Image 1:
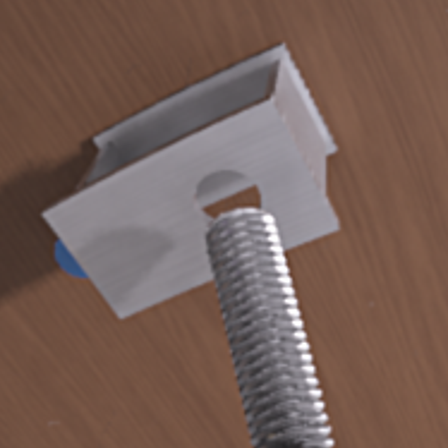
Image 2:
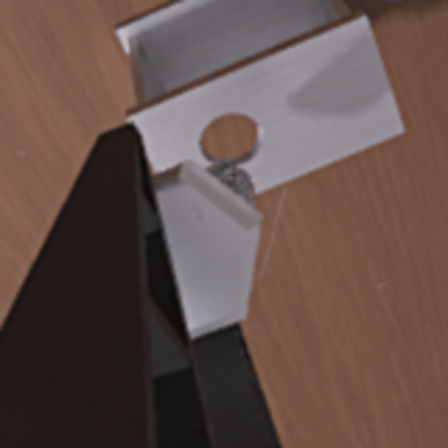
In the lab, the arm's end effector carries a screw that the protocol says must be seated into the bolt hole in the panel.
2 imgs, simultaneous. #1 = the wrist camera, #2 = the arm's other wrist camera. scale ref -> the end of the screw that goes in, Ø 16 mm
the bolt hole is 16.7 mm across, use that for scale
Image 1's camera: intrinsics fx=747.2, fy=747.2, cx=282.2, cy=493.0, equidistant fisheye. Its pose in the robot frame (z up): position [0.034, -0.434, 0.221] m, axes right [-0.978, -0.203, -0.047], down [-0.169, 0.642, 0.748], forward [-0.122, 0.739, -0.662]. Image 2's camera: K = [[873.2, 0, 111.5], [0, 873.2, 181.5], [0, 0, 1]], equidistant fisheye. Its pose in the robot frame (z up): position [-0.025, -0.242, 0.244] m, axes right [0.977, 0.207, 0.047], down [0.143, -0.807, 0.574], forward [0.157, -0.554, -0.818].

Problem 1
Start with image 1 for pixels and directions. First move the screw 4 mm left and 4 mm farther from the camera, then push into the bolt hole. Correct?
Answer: No. Swing the screw's rear end 21° left and 25° closer to the camera, pivoting on its tip. Then make that move, and guide it straight in.
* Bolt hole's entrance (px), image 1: (227, 201)
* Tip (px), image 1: (238, 227)
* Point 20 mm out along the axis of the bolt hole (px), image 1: (217, 240)
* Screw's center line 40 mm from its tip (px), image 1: (279, 392)
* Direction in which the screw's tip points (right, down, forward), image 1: [-0.22, -0.95, 0.21]
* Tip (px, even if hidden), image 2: (223, 193)
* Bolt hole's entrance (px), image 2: (231, 140)
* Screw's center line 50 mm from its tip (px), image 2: (197, 225)
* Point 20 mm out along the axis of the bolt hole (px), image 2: (244, 185)
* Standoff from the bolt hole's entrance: 19 mm
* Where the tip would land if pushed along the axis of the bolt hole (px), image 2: (212, 150)
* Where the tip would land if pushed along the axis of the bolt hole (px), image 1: (246, 190)
